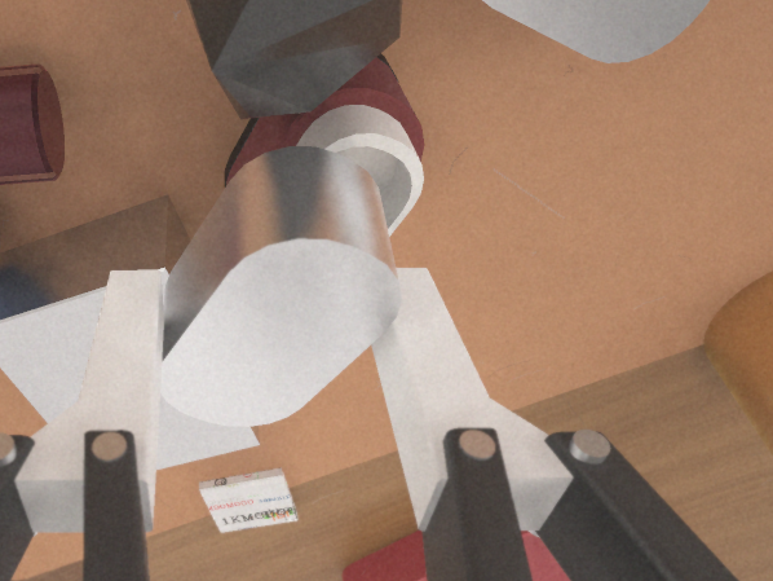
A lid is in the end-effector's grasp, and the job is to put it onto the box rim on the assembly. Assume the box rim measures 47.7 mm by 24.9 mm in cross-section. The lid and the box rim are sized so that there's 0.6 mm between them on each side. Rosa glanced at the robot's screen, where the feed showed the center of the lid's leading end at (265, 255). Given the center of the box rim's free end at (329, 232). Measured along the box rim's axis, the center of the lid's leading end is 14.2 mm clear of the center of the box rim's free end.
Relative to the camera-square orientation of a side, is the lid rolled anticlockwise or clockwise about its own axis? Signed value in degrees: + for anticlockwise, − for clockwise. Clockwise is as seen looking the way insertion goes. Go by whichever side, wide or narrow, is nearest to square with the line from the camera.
-32
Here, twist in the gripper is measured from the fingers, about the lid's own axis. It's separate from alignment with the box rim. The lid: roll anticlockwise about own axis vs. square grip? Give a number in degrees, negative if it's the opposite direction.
-27
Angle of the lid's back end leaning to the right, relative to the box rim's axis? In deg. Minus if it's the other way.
-4
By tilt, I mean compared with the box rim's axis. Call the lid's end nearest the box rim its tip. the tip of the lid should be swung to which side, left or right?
left
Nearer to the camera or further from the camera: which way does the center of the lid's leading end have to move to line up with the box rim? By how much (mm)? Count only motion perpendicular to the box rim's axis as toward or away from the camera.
further, 8.3 mm
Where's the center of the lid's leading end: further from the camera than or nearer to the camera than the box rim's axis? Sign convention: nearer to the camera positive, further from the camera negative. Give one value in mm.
+8.3
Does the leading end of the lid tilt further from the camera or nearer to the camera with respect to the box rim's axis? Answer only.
nearer
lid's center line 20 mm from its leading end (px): (268, 332)
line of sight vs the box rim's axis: 36°
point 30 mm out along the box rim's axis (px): (354, 326)
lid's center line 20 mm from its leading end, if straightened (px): (274, 323)
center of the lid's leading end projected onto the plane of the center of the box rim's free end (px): (260, 215)
